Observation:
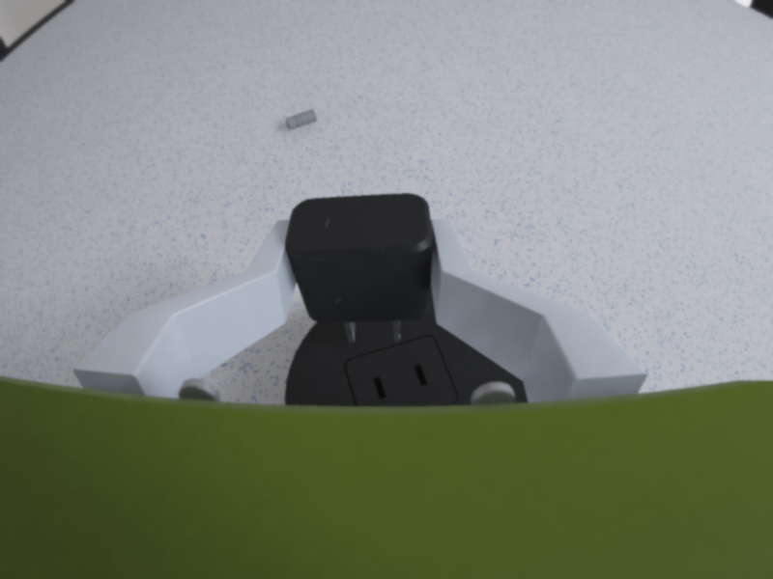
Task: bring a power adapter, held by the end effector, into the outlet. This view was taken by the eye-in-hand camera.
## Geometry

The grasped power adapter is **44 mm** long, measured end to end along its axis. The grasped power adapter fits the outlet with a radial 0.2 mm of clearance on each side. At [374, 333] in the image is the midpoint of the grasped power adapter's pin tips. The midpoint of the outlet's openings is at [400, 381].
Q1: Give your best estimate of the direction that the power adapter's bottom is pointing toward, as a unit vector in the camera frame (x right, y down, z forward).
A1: [0.06, 0.61, 0.79]

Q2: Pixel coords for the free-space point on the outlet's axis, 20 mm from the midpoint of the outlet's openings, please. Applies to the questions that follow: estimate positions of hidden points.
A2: [400, 357]

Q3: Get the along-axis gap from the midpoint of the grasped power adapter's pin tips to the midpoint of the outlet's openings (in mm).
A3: 11 mm

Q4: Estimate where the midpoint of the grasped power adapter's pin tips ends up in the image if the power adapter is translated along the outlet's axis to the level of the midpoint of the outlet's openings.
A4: [376, 347]

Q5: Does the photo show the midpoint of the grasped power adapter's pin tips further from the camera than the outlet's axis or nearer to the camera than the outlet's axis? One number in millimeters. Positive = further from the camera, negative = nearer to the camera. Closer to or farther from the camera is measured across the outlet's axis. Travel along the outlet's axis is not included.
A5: 11

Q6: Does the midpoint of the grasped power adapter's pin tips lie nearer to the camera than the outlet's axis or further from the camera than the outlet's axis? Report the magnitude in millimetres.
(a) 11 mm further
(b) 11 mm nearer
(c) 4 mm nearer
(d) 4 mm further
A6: a

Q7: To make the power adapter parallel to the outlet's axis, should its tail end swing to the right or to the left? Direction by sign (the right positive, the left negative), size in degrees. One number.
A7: 1

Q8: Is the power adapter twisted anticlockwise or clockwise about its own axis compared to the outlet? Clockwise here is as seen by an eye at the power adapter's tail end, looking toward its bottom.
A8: Clockwise

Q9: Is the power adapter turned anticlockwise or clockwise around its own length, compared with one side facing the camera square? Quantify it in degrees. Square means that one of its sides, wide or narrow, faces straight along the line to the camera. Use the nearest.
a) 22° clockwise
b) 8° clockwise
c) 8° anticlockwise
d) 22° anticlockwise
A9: b

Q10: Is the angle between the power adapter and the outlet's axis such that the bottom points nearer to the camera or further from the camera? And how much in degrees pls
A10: Nearer, 8°

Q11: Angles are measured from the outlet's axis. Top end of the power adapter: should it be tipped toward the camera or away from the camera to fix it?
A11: toward
